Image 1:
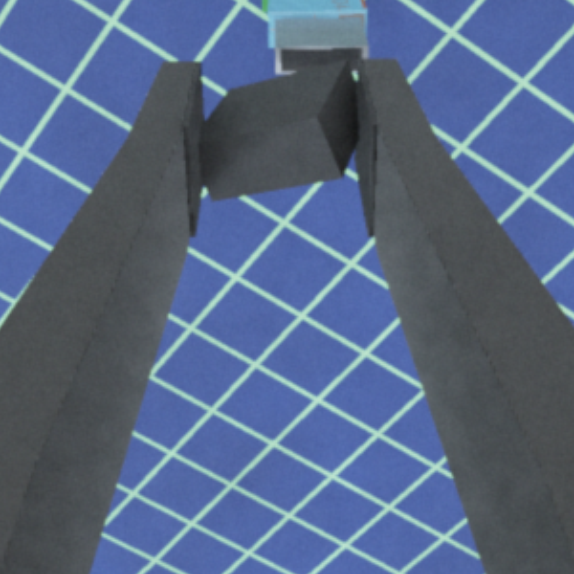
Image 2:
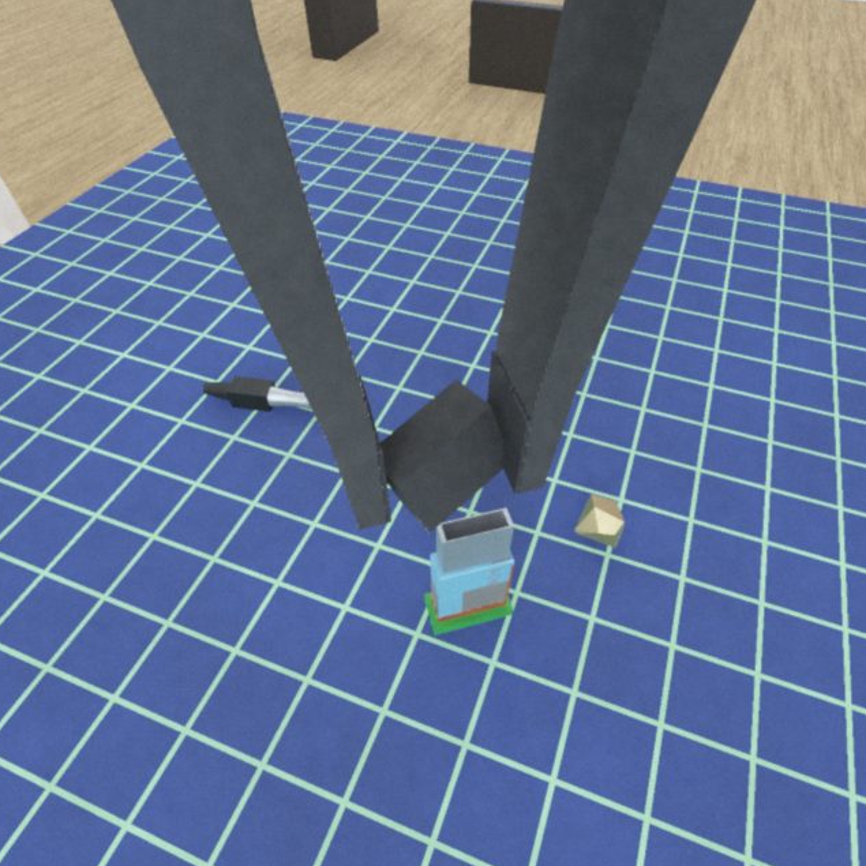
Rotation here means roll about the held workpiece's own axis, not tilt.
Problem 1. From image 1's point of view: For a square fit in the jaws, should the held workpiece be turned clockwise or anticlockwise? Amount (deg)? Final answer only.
22° clockwise
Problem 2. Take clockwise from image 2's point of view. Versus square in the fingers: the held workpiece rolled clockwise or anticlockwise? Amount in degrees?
22° anticlockwise
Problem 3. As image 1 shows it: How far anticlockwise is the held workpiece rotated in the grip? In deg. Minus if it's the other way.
22
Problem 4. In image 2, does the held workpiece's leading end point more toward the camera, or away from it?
Away
